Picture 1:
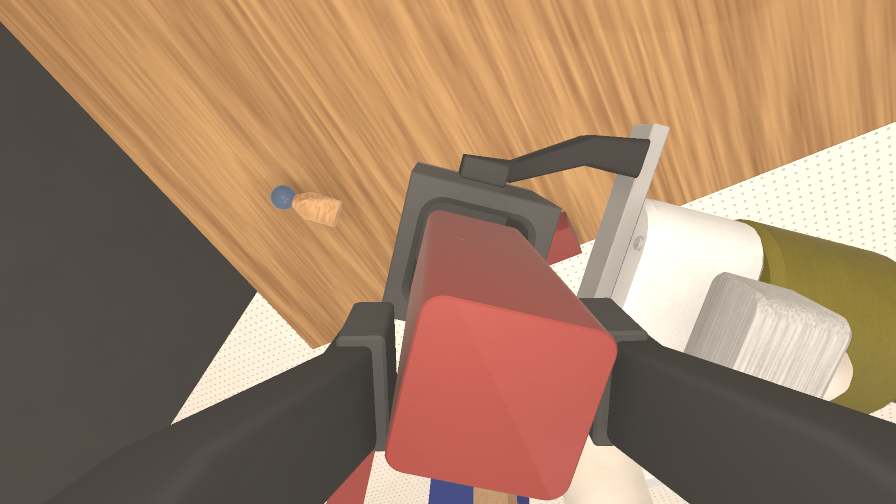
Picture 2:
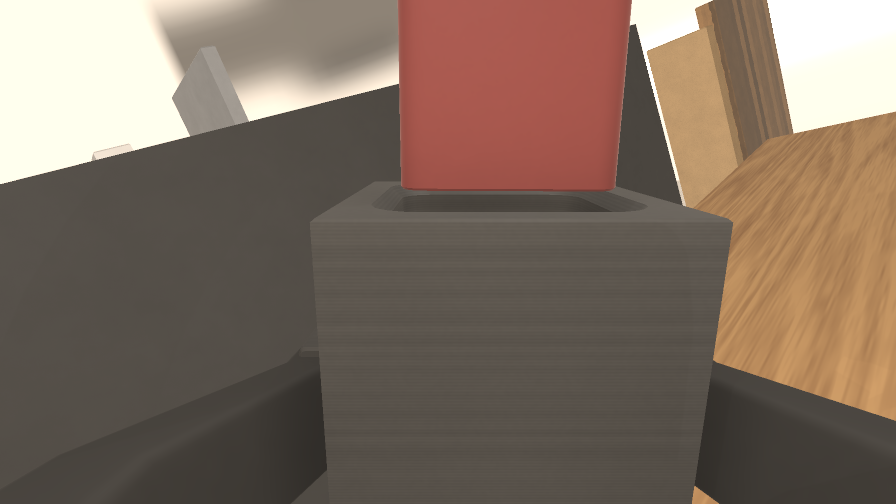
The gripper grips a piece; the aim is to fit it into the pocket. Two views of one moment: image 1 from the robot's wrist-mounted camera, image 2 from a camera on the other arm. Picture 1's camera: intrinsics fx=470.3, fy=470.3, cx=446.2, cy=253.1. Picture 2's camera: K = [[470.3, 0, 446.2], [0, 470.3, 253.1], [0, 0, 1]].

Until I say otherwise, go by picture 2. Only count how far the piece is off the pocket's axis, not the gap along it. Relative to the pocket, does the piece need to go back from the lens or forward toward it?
Forward toward the lens, 1.0 mm.
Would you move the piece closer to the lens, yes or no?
Yes
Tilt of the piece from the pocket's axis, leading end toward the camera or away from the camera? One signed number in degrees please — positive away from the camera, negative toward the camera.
0
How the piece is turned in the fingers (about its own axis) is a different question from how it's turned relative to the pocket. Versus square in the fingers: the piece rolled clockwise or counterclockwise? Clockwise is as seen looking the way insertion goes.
Clockwise
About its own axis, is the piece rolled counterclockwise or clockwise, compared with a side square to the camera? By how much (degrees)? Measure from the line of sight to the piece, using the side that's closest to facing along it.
Counterclockwise, 6°
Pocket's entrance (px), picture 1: (468, 263)
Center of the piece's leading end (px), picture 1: (465, 264)
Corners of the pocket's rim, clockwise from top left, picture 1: (428, 199), (533, 225), (504, 323), (404, 300)
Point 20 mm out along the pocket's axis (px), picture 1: (473, 283)
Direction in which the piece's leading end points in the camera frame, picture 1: [-0.02, -0.24, 0.97]
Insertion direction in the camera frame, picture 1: [-0.02, -0.25, 0.97]
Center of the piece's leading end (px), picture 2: (498, 181)
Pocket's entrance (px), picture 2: (498, 194)
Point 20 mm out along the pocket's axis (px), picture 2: (502, 59)
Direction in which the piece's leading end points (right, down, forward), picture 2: [0.00, 0.97, 0.24]
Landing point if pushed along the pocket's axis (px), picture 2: (498, 193)
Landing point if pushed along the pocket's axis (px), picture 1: (465, 262)
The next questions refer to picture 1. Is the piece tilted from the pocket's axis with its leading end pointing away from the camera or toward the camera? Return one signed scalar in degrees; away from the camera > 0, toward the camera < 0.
0
